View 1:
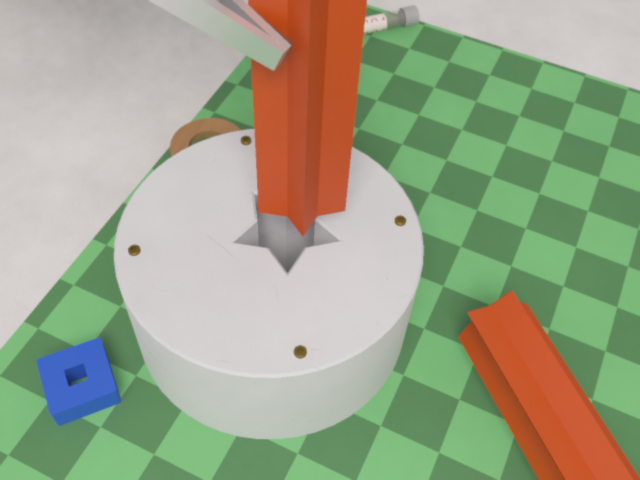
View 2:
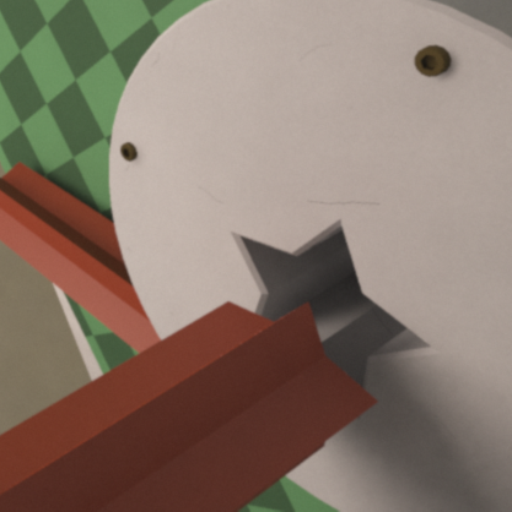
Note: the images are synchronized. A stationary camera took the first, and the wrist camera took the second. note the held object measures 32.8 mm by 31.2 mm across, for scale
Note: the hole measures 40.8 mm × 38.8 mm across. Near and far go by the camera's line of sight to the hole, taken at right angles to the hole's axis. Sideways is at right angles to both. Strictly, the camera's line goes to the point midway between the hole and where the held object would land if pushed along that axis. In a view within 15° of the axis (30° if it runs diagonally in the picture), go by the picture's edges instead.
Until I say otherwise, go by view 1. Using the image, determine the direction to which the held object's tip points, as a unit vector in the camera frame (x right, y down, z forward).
[-0.03, 0.59, 0.81]

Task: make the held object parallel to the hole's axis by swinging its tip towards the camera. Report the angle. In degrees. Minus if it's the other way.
0

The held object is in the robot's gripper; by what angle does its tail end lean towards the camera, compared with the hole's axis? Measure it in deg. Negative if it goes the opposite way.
0

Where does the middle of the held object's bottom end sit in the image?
x=301, y=201

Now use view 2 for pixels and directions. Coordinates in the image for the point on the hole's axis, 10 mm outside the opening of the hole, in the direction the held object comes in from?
x=282, y=333

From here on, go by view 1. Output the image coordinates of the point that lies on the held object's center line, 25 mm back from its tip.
x=302, y=157

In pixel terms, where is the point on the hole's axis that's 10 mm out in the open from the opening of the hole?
x=286, y=210

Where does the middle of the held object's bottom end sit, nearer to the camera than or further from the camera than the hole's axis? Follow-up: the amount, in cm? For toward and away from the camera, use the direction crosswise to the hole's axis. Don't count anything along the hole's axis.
Further, 0.52 cm

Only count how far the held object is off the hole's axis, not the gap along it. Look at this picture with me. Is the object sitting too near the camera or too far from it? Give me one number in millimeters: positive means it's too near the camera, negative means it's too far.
-5.2 mm

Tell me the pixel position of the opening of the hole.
x=286, y=226

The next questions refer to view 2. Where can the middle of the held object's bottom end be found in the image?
x=294, y=364

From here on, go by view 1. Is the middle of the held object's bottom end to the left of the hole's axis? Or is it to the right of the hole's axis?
Right

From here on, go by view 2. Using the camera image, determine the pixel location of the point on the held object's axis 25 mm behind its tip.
x=205, y=423

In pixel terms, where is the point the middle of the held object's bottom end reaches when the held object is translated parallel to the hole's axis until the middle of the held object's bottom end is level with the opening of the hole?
x=322, y=345

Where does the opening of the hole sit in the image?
x=315, y=312

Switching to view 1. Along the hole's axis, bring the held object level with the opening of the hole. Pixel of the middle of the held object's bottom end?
x=301, y=215

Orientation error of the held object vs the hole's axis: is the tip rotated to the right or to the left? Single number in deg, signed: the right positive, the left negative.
0
